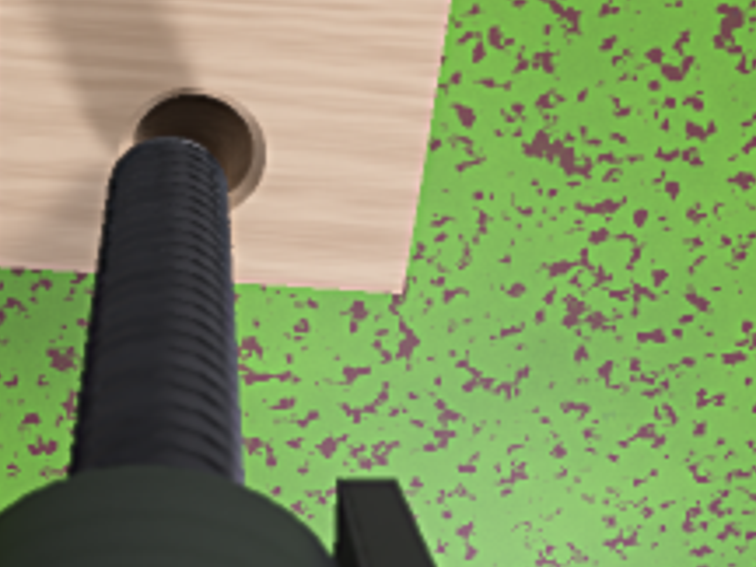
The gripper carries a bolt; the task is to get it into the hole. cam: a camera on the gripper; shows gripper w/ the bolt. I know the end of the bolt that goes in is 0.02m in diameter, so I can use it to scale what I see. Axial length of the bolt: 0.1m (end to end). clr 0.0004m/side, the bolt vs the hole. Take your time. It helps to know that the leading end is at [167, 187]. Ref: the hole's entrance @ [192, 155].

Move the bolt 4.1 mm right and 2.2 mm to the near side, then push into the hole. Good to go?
Not yet. Swing the bolt's back end 2° to the near side, pivoting on its leading end. Then make that move, and push it straight in.
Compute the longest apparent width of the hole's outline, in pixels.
124
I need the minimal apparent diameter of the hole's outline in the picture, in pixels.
110
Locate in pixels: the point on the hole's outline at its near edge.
[193, 98]
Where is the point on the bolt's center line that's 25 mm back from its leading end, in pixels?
[163, 275]
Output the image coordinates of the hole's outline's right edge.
[254, 156]
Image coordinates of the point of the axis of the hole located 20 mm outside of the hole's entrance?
[193, 214]
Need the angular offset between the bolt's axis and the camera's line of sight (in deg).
30
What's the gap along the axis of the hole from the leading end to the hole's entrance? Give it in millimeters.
7.3 mm
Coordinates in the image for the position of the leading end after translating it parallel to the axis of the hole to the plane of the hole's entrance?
[168, 166]
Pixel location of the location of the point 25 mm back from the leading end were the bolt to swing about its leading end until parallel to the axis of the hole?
[165, 270]
